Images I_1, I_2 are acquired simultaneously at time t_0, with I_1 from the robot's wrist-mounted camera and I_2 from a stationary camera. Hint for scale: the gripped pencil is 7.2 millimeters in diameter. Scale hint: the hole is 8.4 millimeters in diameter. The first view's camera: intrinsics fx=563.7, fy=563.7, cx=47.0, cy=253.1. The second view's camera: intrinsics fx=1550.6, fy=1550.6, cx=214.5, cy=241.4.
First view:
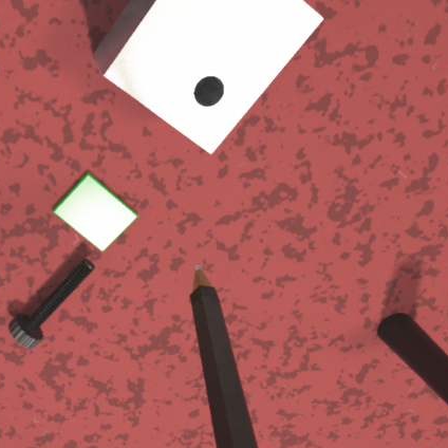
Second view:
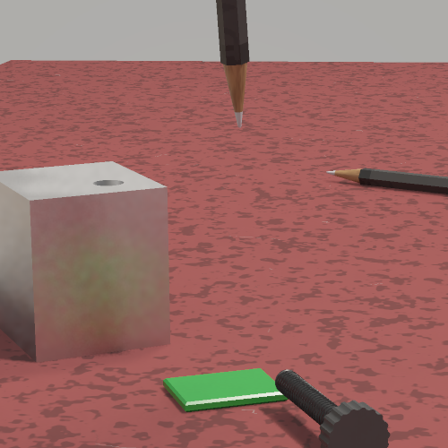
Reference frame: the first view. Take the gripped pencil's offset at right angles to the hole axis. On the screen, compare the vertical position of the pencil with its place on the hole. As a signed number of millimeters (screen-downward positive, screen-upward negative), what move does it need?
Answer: -43 mm
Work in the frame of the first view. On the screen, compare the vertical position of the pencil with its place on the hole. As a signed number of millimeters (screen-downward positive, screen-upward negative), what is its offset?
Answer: +43 mm
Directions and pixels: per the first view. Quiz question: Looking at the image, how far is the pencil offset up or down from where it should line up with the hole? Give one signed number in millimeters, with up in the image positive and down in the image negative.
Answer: -43 mm
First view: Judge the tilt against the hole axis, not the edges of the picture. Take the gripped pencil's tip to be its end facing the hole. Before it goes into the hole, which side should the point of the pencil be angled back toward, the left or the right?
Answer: It should be angled back toward the left.
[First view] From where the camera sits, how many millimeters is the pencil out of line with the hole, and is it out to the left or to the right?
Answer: 3 mm, to the left
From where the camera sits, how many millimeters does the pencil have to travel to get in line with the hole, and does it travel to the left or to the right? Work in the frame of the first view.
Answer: 3 mm, to the right
